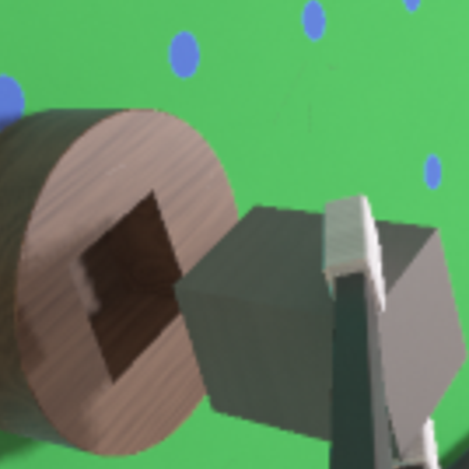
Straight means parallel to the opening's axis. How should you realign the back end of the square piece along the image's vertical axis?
Tilt it up

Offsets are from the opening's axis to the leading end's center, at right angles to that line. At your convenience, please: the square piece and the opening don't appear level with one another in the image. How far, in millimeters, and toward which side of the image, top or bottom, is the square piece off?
Toward the bottom, 1 mm

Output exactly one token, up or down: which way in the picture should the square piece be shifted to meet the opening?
up
